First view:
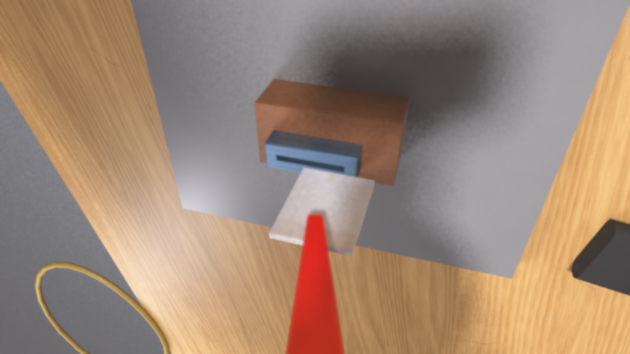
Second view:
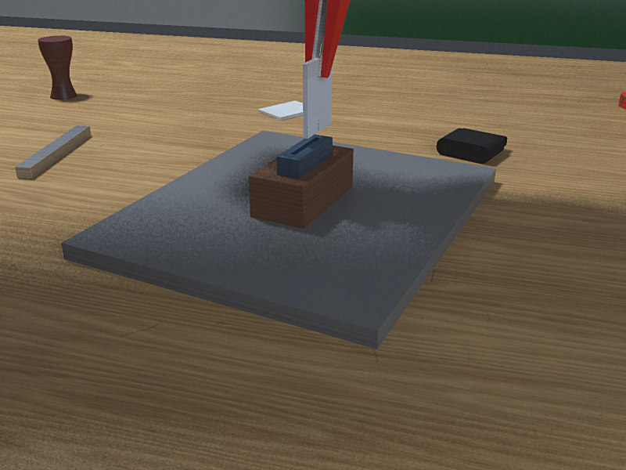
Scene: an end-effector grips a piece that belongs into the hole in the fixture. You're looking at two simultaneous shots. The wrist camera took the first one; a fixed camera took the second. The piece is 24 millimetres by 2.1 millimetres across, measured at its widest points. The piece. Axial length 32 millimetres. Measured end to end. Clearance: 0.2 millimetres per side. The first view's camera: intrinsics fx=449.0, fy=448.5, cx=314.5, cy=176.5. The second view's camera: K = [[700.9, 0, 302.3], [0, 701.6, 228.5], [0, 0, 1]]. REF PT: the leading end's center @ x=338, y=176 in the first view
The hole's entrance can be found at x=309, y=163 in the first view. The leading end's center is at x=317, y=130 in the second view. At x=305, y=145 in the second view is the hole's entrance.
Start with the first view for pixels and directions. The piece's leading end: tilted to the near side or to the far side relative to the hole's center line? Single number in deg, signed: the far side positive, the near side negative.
-0.2

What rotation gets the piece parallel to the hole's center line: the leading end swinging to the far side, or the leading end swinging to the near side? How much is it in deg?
far side, 0.2 degrees

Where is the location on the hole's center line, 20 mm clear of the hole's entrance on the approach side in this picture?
x=290, y=200

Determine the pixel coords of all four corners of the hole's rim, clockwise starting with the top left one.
x=276, y=154, x=344, y=166, x=344, y=172, x=276, y=160

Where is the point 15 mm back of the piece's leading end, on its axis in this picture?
x=326, y=205

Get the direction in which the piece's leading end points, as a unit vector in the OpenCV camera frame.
[0.29, -0.60, 0.75]

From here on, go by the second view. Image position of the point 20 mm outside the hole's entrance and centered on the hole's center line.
x=305, y=100

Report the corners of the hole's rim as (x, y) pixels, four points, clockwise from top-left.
x=289, y=154, x=315, y=137, x=320, y=138, x=295, y=154

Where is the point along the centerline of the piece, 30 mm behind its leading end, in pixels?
x=317, y=62

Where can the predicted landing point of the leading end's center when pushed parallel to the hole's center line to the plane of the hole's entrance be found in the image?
x=317, y=138

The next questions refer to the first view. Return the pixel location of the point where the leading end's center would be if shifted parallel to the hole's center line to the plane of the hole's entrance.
x=341, y=169
